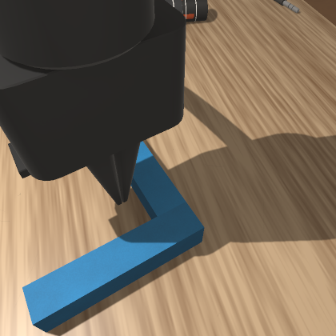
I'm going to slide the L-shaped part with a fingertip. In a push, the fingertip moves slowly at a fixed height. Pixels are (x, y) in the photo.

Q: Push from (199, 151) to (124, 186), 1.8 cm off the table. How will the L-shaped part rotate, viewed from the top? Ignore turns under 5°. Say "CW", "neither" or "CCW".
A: CCW

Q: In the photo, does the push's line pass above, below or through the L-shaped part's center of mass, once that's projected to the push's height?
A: Above it

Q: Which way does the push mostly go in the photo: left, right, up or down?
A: left
